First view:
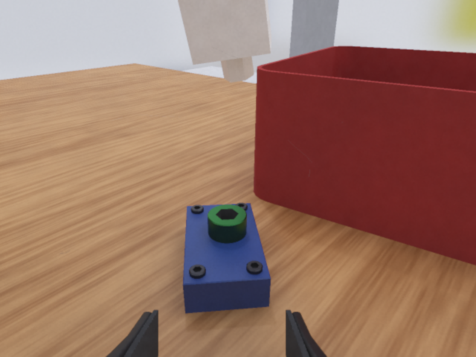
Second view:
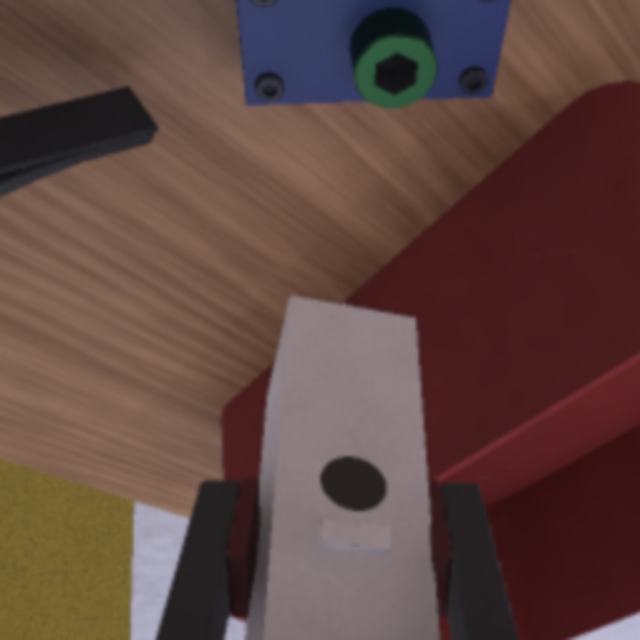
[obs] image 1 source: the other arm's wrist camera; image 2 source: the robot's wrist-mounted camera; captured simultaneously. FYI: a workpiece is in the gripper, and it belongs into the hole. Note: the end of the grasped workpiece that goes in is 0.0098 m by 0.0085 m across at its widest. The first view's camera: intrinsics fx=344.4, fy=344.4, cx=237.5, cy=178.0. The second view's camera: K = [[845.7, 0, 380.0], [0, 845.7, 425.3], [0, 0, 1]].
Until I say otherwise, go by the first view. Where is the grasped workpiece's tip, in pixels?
[239, 77]
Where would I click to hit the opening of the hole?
[227, 214]
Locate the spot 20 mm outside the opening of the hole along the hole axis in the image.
[226, 173]
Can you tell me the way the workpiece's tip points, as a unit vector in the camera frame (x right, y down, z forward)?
[0.17, 0.82, 0.55]
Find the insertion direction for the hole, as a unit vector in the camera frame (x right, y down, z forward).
[0.00, 0.90, 0.44]
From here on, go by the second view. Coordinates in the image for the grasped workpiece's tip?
[338, 324]
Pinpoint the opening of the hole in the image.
[396, 74]
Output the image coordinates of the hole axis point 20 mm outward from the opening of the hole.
[409, 138]
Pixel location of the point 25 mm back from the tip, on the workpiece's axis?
[337, 433]
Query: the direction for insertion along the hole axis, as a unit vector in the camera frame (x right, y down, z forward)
[-0.12, -0.85, 0.52]
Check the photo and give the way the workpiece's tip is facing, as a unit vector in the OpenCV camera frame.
[-0.02, -0.74, 0.67]
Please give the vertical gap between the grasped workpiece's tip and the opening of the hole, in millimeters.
62.5 mm
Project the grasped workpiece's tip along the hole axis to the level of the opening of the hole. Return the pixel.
[309, 89]
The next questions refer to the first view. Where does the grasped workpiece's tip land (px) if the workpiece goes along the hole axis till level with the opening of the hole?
[238, 237]
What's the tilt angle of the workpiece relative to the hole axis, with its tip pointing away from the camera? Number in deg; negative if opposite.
+7
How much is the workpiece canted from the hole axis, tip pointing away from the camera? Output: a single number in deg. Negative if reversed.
+7
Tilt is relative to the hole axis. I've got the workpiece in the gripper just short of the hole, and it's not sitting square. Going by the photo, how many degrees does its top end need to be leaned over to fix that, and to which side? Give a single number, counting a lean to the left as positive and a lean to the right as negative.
-10°
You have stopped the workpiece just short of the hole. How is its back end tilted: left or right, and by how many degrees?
Left, 10°
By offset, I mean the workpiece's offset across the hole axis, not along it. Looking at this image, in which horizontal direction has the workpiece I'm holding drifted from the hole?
To the right.
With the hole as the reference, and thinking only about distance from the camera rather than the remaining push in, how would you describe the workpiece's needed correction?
Further from the camera
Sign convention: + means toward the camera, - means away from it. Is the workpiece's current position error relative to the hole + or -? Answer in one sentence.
The error is +.
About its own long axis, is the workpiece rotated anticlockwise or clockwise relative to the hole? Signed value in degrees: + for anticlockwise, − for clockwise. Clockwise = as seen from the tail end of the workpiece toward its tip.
-12
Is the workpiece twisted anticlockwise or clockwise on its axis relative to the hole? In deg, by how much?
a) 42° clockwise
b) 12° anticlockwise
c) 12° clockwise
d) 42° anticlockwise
c
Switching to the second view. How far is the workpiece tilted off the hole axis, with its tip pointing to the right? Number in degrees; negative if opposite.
+4
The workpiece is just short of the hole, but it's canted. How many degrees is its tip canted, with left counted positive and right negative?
-4°
